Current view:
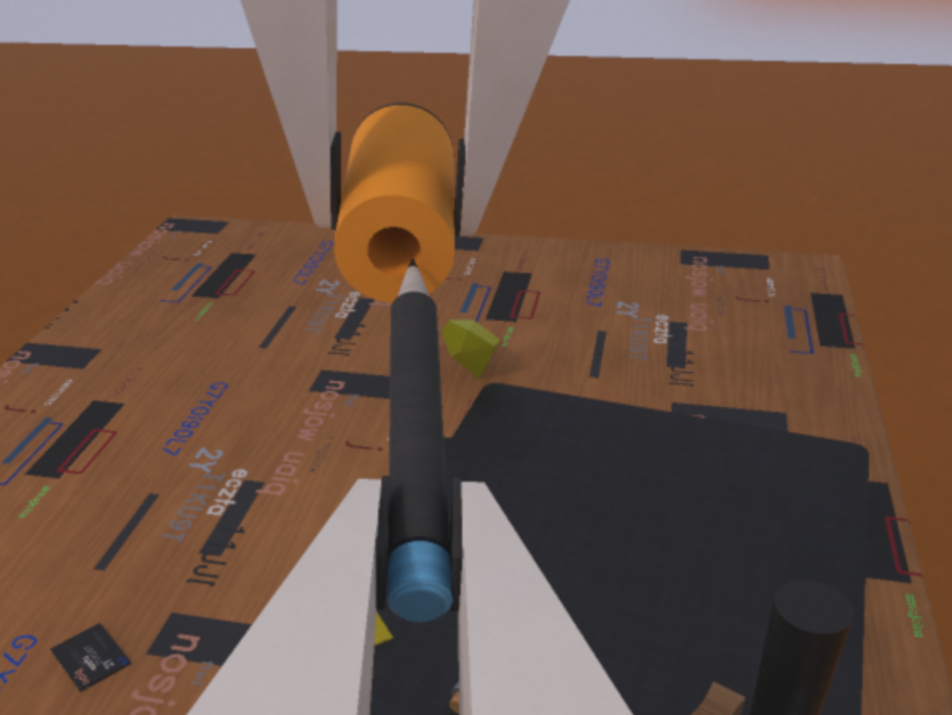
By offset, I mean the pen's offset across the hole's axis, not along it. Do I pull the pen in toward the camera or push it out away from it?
Pull it in toward the camera, 1.0 mm.

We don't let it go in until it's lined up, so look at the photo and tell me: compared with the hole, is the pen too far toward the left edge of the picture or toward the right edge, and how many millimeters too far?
Toward the right edge, 3.8 mm

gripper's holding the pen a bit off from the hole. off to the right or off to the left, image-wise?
to the right

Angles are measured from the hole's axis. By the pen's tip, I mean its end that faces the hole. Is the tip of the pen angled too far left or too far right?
Too far left

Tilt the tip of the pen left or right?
Right

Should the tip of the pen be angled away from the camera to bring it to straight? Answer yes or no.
yes

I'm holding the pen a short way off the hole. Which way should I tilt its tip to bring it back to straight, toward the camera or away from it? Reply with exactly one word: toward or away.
away
